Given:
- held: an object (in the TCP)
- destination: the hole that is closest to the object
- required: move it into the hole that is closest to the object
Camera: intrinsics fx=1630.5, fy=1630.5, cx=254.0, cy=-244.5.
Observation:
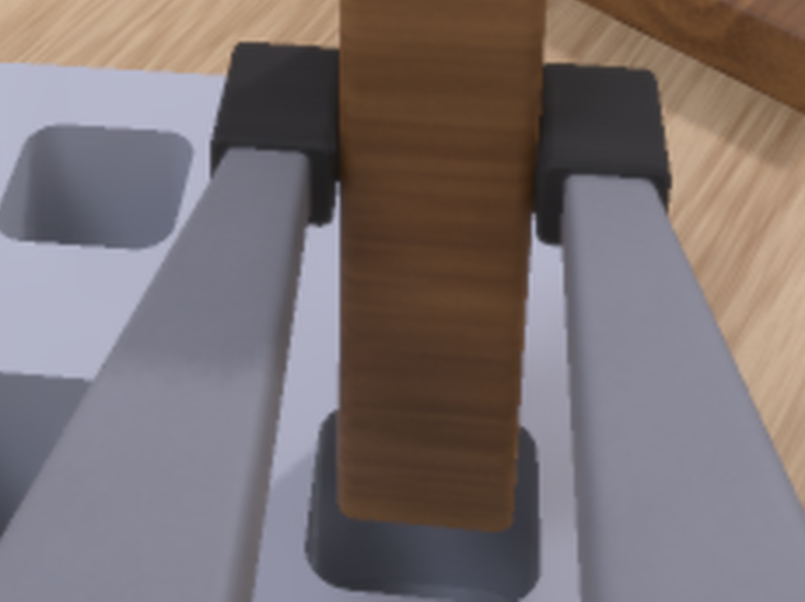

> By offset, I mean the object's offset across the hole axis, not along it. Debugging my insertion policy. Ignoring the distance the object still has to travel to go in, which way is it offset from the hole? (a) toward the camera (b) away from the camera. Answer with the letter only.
b

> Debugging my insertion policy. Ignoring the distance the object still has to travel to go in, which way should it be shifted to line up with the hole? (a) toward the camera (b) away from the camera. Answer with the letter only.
a

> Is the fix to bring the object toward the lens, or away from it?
Toward the lens, 2 mm.
